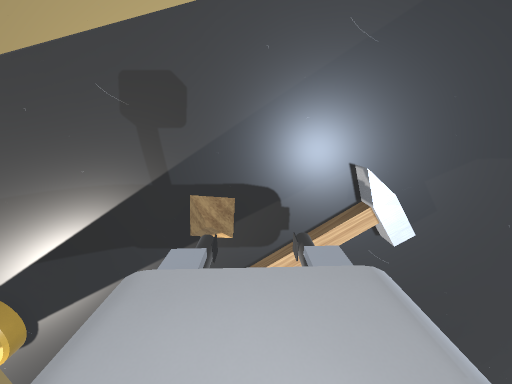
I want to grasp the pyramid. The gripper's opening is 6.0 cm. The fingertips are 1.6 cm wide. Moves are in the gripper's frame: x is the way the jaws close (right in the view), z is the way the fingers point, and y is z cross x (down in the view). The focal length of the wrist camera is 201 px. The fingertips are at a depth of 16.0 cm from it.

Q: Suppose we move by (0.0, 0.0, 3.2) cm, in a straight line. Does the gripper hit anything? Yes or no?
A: Yes

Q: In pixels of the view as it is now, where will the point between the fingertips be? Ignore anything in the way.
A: (254, 224)

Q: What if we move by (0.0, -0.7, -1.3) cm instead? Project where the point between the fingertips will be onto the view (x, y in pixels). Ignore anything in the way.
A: (255, 242)

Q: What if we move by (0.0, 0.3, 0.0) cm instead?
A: (255, 245)

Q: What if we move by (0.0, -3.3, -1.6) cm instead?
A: (254, 210)

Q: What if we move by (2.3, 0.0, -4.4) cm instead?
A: (295, 280)

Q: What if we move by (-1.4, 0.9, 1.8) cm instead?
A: (238, 240)

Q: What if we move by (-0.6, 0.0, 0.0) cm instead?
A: (247, 242)
